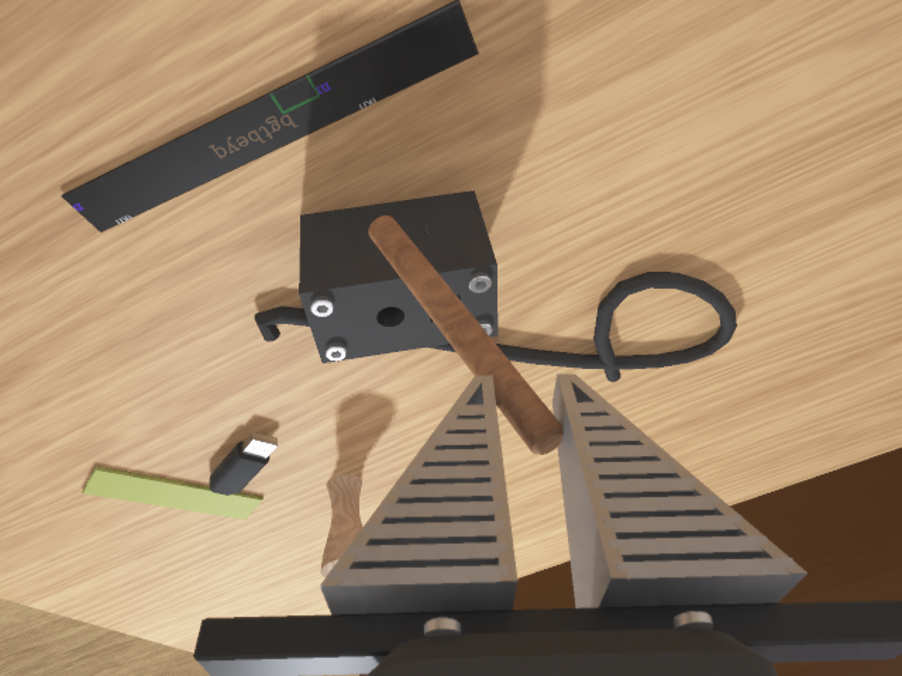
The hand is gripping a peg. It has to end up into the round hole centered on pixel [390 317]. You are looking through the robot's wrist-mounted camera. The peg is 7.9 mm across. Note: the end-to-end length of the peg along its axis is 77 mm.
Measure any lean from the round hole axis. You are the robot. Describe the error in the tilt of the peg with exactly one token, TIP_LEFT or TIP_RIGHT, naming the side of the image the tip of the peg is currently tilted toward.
TIP_LEFT

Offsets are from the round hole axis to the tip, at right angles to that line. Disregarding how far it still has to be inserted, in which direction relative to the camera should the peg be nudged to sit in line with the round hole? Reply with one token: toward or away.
away

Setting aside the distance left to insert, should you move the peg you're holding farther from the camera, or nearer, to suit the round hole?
Farther

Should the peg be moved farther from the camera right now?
Yes

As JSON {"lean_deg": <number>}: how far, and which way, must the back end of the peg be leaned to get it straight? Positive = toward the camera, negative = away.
{"lean_deg": 2}

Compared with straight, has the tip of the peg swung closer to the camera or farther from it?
closer
